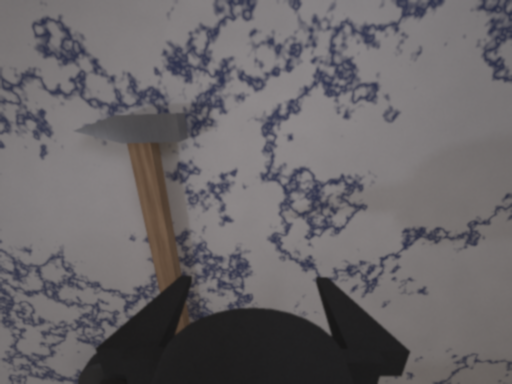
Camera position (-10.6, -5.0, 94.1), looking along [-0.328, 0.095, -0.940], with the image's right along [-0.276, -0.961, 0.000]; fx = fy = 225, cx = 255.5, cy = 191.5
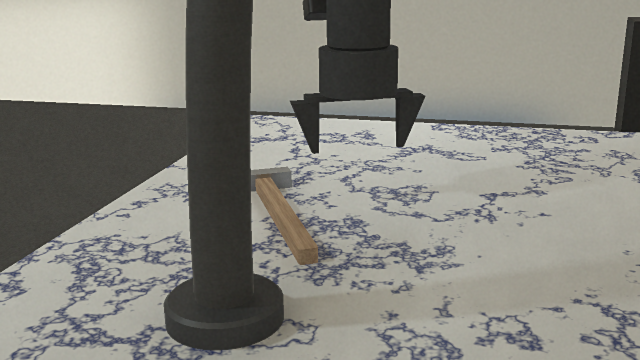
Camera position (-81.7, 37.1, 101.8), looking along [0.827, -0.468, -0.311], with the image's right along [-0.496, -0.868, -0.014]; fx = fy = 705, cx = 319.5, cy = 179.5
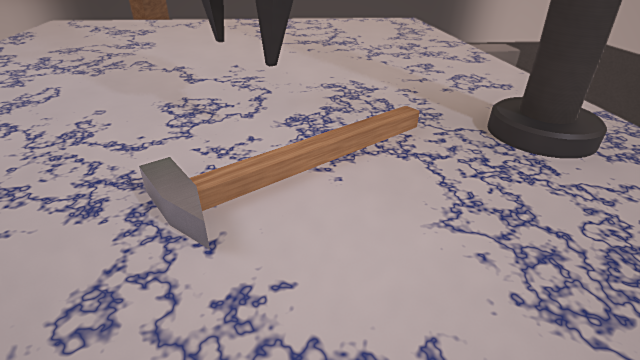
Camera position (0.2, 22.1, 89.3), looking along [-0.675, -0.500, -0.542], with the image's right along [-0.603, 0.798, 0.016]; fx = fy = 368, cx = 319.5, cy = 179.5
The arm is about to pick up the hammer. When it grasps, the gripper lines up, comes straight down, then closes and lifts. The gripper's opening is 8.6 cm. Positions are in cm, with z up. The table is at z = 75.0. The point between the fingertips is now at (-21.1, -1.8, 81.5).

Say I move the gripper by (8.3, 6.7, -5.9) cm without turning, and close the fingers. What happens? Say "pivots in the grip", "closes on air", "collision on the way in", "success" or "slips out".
success

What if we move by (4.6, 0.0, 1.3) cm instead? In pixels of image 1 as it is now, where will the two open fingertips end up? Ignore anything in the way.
(156, 231) and (306, 233)

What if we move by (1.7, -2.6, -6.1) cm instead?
(229, 209) and (323, 210)

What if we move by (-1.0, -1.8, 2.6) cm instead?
(215, 314) and (360, 316)

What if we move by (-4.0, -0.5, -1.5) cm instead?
(220, 301) and (326, 302)

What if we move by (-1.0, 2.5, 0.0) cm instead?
(164, 296) and (284, 297)

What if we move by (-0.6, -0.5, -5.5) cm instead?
(215, 240) and (308, 241)

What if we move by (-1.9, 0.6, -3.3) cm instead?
(204, 269) and (303, 270)

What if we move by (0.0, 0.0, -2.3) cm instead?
(199, 257) and (308, 258)
